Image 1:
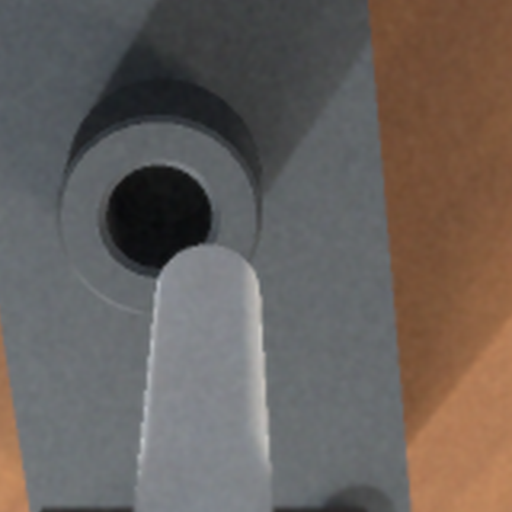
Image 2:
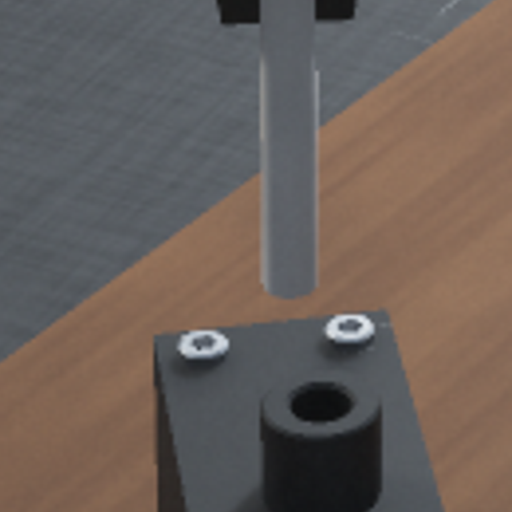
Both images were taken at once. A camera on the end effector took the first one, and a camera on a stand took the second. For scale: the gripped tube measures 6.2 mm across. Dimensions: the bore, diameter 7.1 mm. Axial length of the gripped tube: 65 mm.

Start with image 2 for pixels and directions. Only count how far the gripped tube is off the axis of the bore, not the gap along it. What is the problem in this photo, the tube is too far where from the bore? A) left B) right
A
